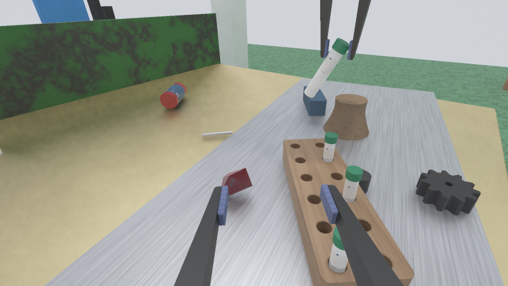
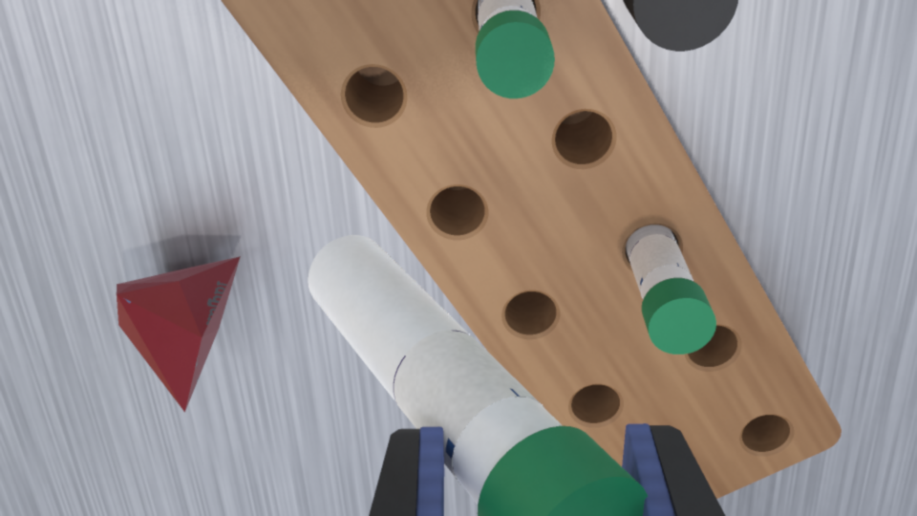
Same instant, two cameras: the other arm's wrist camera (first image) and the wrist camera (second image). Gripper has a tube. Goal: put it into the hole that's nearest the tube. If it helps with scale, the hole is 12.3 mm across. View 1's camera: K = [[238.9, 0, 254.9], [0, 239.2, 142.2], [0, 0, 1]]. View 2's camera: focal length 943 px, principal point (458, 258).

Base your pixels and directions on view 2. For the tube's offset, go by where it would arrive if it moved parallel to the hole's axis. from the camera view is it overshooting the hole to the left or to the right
to the right

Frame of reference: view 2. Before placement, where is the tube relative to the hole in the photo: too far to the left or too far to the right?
It's too far to the right.

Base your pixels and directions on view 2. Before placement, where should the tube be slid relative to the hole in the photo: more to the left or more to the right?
It should be slid more to the left.

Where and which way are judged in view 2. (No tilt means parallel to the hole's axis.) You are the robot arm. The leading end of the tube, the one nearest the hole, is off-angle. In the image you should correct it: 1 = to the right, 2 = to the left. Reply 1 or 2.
1

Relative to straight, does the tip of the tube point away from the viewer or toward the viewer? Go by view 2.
away

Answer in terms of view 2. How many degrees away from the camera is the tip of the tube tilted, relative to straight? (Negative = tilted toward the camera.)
8°

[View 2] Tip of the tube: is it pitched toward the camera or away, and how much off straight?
Away, 8°

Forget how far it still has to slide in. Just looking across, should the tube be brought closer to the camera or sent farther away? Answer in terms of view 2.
farther away

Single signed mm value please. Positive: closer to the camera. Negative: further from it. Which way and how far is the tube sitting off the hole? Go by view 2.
3.5

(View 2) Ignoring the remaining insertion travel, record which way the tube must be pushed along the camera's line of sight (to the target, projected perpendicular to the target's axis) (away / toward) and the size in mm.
Away, 3.5 mm
